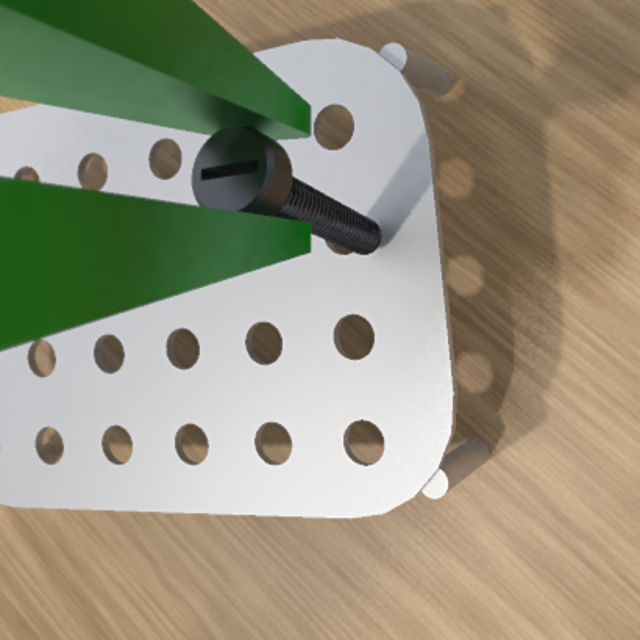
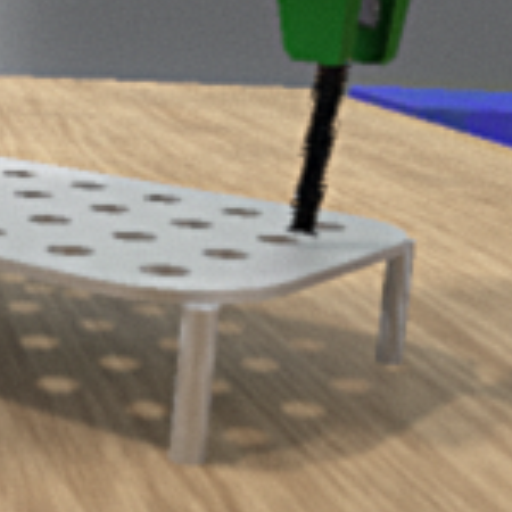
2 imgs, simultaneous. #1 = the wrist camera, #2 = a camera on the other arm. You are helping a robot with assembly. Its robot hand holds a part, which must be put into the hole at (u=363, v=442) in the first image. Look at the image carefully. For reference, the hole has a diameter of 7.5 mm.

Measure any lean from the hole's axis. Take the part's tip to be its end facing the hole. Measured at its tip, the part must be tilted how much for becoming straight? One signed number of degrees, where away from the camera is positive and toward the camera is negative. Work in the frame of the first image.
-3°

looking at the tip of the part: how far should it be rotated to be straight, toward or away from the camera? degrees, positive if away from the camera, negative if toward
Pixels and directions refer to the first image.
-3°

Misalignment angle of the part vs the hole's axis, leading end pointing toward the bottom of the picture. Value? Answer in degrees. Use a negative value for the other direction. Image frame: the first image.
10

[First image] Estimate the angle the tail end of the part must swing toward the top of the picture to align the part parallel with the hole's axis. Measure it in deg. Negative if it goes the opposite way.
-10

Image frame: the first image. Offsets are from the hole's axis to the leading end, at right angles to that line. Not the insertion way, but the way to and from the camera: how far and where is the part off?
9 mm too close to the camera
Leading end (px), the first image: (365, 237)
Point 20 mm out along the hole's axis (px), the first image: (303, 472)
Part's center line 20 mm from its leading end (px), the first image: (306, 208)
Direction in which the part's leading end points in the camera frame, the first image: [0.42, 0.16, 0.90]
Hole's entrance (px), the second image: (165, 270)
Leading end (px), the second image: (301, 233)
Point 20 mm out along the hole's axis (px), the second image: (175, 130)
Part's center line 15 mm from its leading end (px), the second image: (319, 140)
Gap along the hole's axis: 2 mm
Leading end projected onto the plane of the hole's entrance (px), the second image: (300, 245)
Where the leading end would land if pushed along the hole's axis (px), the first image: (370, 237)
